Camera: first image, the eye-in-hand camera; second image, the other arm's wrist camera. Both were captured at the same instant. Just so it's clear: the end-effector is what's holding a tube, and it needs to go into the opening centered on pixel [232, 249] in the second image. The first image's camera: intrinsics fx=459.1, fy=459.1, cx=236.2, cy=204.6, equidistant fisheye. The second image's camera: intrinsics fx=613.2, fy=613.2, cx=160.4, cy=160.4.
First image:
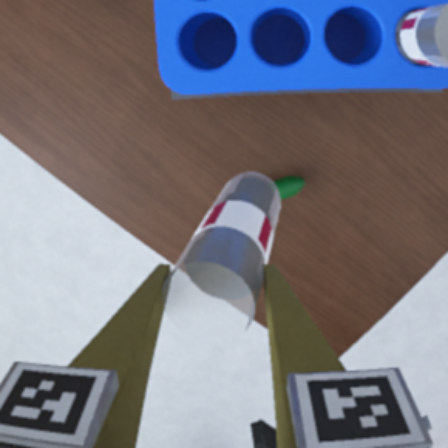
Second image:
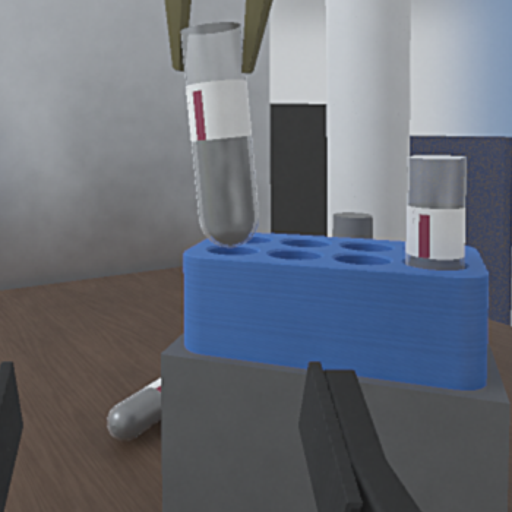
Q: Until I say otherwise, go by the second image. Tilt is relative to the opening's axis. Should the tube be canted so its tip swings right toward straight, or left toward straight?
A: Left
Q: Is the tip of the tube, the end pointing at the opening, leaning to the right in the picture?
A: Yes
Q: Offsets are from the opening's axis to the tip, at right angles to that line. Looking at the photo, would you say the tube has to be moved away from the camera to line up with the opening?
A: Yes
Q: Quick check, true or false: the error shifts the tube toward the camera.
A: True
